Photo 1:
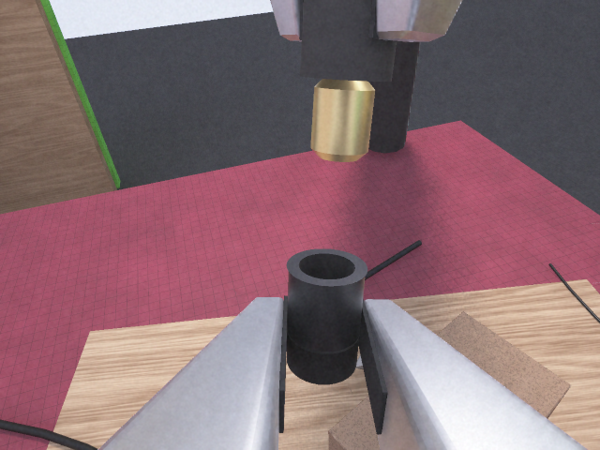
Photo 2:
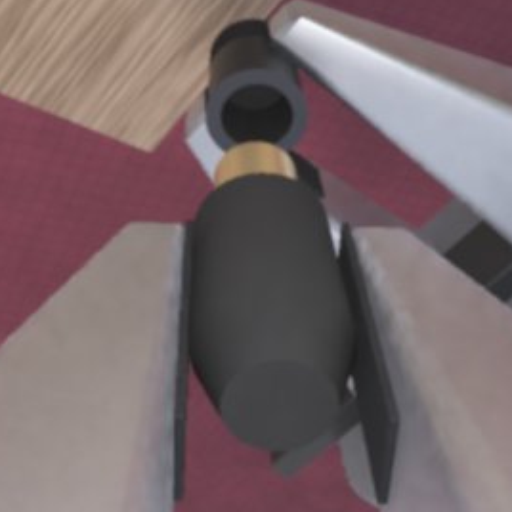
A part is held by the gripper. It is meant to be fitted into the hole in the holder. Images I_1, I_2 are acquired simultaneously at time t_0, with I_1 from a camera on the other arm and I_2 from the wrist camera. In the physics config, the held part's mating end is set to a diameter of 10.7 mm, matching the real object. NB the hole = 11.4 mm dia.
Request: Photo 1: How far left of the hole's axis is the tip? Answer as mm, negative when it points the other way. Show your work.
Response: Tip at (338, 157), hole at (326, 265)
Gap along the axis ≈ 21.6 mm
Pushed straight in, it lands at (332, 260)
Its miss has a component of 4.8 px right
Scale that way ≈ 4.89 px/mm
Offset = 4.8 / 4.89 = 1.0 mm
So: -1.0
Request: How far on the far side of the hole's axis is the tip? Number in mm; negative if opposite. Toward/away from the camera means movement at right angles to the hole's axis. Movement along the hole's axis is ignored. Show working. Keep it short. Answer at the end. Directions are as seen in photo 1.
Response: Photo 1: tip at (338, 157), hole at (326, 265)
Photo 2: tip at (254, 172), hole at (256, 116)
Let g be the gap along the axis, d the offset away from photo 1's camera, and s the offset to the right in photo 1
s ≈ 1.0 mm
In photo 1 it looks 20.4 mm out along the axis: 0.89 g + 0.46 d = 20.4
In photo 2 it looks 7.3 mm out along the axis: 0.45 g - 0.69 d - 0.56 s = 7.3
Solving: g = 21.5 mm, d = 2.7 mm
So: +2.7
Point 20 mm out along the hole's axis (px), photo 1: (332, 168)
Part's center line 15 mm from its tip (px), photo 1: (345, 72)
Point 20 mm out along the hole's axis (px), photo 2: (262, 183)
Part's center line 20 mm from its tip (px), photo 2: (264, 262)
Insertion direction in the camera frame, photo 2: [0.00, -0.40, 0.91]
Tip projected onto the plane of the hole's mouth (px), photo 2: (249, 101)
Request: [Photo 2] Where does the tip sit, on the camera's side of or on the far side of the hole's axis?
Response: Camera's side
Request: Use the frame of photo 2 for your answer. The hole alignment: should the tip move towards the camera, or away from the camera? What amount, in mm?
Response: 2.7 mm away
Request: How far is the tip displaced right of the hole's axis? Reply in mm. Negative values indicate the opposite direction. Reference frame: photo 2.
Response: -1.0
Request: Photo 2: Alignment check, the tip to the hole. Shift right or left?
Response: Right
